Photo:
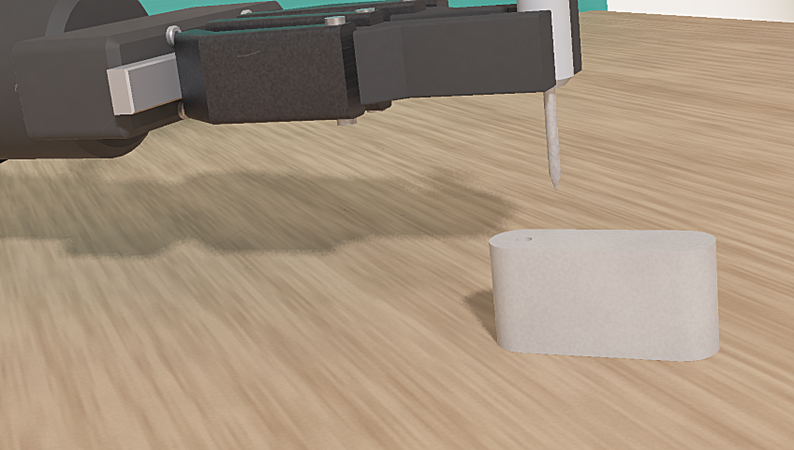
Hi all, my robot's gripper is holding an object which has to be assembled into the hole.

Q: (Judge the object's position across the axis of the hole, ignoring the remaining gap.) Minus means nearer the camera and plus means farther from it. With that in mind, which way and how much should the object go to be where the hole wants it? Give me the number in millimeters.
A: -30.2 mm
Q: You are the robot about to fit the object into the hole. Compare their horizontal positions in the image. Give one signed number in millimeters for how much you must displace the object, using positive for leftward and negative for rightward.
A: +7.9 mm
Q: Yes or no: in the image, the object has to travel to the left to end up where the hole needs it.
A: Yes
